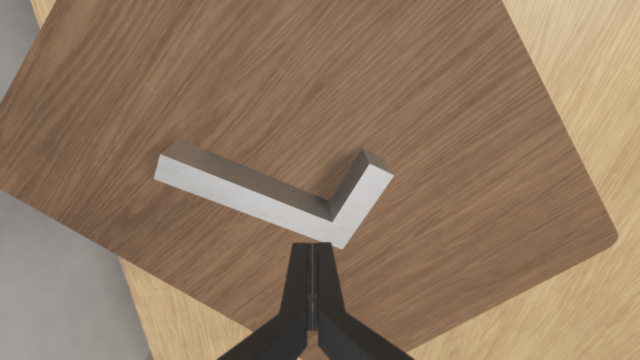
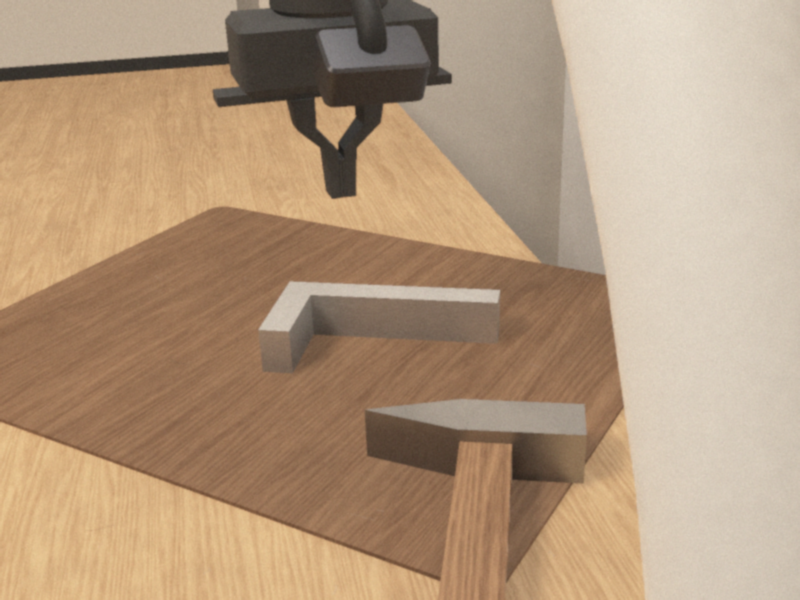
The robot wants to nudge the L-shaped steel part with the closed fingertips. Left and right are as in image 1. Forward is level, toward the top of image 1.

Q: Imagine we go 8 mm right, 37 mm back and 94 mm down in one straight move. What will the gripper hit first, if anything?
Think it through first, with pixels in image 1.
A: Path of the gripper's tip: [312, 259] to [322, 206]
Height above the table: 113 mm to 19 mm
After 91 mm, a finger hits the L-shaped steel part at [321, 218].
Answer: The L-shaped steel part
